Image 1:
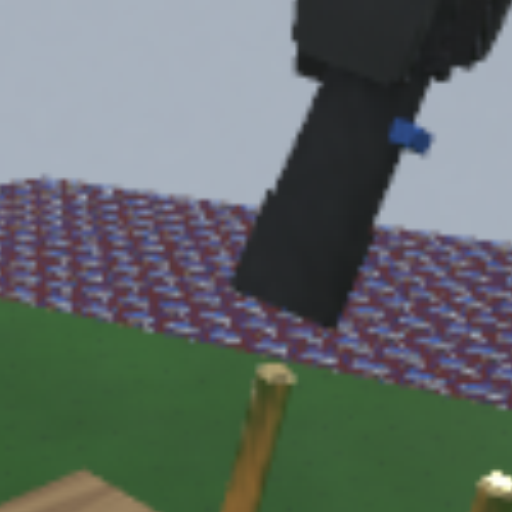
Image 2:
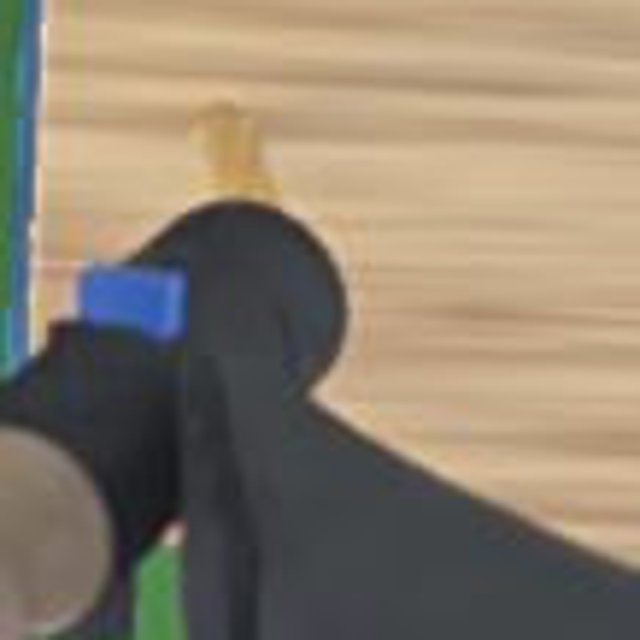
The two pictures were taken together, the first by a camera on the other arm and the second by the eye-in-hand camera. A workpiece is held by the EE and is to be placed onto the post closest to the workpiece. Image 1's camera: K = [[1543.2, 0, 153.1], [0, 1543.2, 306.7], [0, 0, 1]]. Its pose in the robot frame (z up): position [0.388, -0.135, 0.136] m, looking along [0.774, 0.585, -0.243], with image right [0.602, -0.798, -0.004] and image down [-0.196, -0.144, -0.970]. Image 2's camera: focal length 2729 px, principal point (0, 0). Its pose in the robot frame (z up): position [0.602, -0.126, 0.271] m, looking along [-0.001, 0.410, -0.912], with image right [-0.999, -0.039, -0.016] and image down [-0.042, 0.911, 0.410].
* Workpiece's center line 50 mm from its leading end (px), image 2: (26, 515)
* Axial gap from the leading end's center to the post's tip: 8.5 mm
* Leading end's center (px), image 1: (281, 308)
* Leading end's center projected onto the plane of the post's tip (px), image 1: (269, 358)
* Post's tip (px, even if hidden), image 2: (261, 243)
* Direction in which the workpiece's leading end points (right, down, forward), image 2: [0.36, -0.17, 0.92]
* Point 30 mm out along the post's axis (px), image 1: (325, 184)
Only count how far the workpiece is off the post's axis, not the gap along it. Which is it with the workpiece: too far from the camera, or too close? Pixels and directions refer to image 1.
Too far from the camera, 3.2 mm.
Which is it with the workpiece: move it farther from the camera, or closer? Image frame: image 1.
Move it closer to the camera, 3.2 mm.
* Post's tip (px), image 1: (277, 368)
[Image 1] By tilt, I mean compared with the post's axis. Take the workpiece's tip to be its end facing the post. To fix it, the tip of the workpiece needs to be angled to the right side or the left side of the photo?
It needs to be angled to the right side.
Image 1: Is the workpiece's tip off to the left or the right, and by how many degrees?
The left, 8.1°
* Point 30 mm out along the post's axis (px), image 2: (298, 347)
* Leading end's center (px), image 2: (243, 304)
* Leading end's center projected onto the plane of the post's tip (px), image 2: (235, 276)
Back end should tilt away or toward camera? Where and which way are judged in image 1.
toward
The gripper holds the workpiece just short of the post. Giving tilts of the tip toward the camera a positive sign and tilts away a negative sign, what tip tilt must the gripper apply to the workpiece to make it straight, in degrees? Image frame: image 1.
-19.2°
